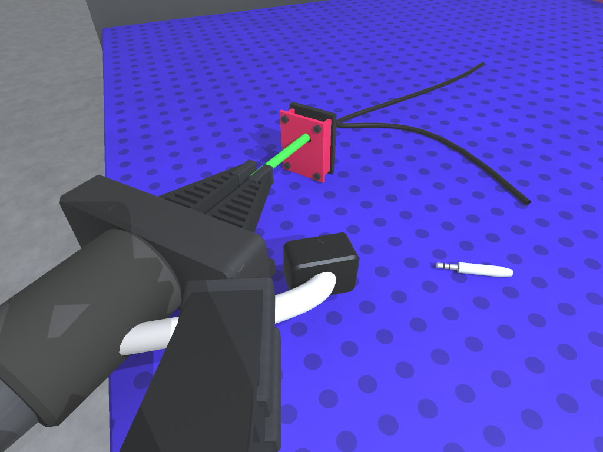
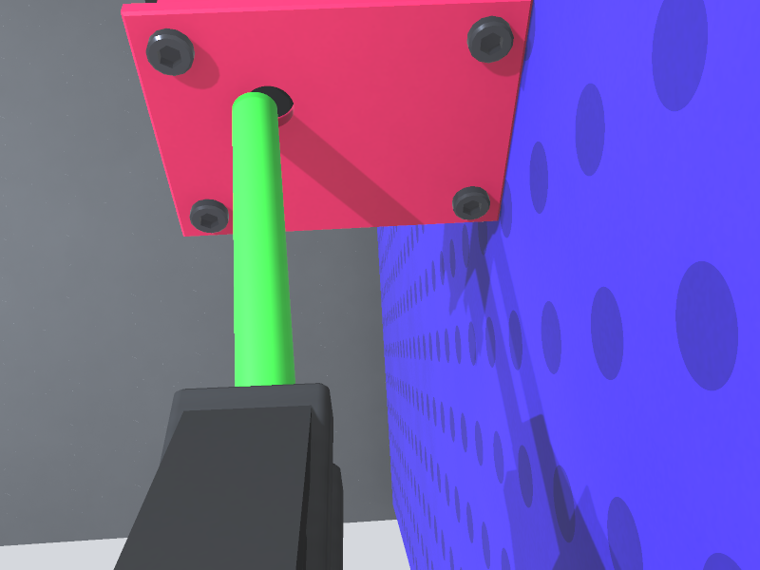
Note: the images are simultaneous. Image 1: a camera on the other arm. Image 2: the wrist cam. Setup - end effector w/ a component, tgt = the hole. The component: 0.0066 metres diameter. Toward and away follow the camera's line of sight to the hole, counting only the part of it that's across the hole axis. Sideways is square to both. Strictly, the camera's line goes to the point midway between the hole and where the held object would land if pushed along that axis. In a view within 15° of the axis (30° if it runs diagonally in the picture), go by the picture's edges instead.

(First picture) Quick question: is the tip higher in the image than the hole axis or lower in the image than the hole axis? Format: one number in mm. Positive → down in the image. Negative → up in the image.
-1.5
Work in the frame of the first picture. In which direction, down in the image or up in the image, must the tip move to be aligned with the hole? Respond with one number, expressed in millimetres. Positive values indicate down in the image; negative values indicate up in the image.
1.5
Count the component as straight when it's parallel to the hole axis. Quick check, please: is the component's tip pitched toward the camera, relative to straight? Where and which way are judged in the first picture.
Yes
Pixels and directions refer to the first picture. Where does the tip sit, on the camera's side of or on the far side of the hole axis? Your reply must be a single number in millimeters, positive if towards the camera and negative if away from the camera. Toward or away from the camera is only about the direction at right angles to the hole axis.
1.5
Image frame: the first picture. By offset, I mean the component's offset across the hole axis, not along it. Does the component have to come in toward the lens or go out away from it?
out
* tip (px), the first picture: (306, 137)
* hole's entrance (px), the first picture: (307, 139)
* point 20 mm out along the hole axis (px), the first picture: (292, 150)
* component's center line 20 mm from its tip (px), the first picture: (290, 149)
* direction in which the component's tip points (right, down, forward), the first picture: [0.61, -0.58, 0.54]
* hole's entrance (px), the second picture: (269, 107)
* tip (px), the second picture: (254, 110)
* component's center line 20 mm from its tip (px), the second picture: (258, 208)
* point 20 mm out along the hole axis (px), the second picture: (264, 197)
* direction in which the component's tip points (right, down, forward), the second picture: [-0.13, -0.79, 0.60]
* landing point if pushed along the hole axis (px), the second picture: (255, 108)
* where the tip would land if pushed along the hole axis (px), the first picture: (306, 136)
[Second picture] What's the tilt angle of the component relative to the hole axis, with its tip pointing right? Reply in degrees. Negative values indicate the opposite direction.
-4
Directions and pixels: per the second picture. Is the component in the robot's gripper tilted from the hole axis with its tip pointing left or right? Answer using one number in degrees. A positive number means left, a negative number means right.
4
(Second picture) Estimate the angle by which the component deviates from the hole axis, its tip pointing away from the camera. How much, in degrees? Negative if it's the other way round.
-4
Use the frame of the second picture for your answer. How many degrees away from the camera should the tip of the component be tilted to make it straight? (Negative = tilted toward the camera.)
4°
